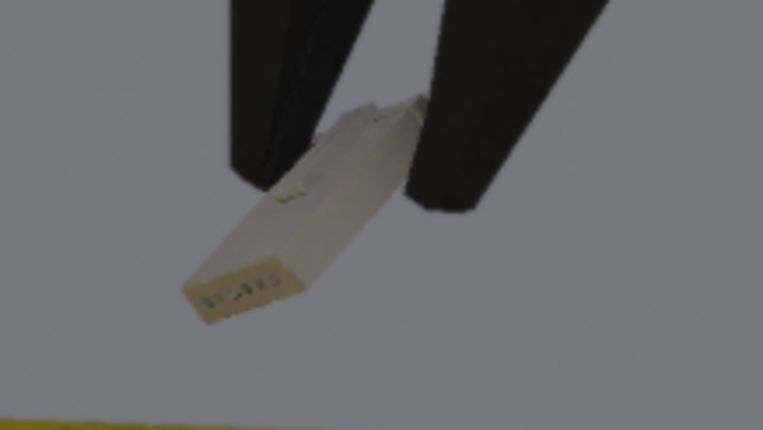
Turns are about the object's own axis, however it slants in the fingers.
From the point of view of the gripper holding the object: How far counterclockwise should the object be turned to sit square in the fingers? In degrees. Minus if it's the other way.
23
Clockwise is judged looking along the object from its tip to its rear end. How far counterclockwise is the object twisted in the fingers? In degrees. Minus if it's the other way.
23
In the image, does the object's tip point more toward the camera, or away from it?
Toward
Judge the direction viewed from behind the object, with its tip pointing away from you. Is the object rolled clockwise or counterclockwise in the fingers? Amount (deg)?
23 deg clockwise
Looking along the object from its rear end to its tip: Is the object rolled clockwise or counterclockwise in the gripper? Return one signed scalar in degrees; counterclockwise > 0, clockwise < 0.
-23
